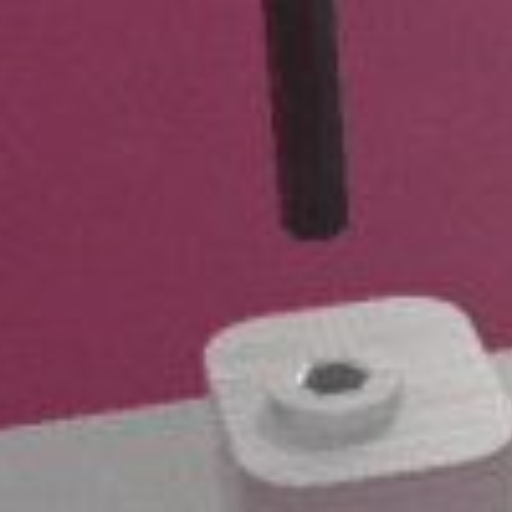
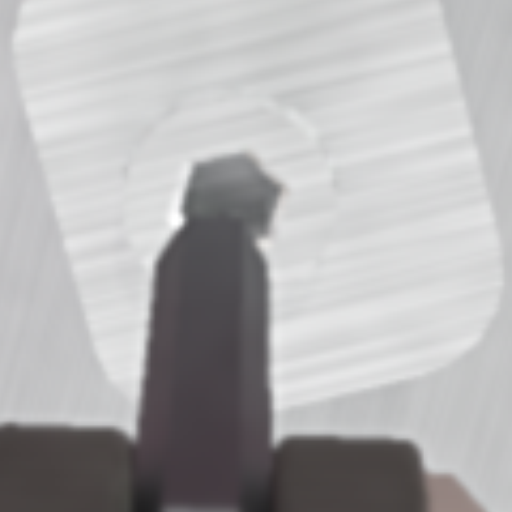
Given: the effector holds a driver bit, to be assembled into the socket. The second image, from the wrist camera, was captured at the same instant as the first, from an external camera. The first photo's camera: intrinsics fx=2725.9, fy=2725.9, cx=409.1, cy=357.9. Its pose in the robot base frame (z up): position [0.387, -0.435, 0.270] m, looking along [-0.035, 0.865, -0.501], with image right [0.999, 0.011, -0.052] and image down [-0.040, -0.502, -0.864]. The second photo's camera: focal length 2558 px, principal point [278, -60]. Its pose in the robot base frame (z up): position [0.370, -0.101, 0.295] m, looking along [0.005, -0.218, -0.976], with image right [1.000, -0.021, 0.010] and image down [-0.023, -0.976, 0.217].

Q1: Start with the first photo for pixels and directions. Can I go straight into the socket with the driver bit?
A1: No. Turn the driver bit 17° counterclockwise, as seen from its back end. Shift the driver bit 1 mm right and 2 mm towards the camera. Then push it straight in.
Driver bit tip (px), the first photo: [315, 229]
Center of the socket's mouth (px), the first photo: [333, 375]
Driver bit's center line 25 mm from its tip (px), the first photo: [299, 25]
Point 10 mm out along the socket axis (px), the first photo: [328, 300]
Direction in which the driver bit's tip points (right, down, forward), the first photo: [0.05, 0.86, 0.50]
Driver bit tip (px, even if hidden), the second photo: [212, 260]
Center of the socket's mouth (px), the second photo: [229, 203]
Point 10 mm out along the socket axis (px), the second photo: [228, 248]
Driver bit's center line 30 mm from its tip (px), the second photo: [204, 439]
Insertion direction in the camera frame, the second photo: [-0.01, -0.22, 0.98]
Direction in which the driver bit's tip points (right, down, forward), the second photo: [-0.01, -0.22, 0.98]
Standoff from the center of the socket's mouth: 18 mm
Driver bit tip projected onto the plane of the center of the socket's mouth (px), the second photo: [216, 179]
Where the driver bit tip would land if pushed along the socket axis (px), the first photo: [326, 367]
